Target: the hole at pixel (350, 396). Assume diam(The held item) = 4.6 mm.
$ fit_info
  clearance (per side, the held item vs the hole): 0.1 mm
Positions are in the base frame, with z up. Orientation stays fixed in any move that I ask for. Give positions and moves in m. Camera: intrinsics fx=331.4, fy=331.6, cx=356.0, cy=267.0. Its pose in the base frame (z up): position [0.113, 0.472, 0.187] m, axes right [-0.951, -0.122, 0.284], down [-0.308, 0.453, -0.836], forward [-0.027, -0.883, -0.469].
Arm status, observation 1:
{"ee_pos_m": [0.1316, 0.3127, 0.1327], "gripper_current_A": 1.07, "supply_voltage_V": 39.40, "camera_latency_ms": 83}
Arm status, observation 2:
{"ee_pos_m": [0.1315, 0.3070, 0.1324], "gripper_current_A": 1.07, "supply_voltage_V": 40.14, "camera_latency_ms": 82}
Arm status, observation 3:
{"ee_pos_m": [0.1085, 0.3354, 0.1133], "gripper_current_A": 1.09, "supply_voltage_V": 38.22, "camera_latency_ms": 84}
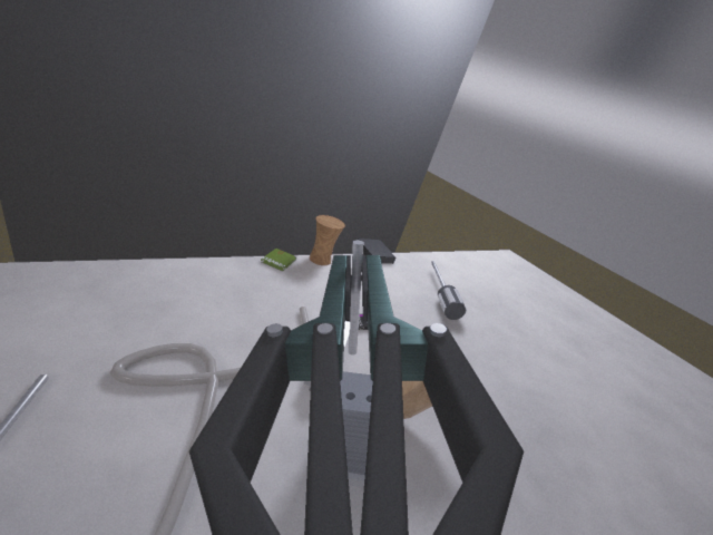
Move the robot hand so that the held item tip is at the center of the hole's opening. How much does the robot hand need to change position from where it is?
[-0.0059, 0.0105, -0.0186]
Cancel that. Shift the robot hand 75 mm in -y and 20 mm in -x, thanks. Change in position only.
[-0.0200, -0.0750, 0.0000]
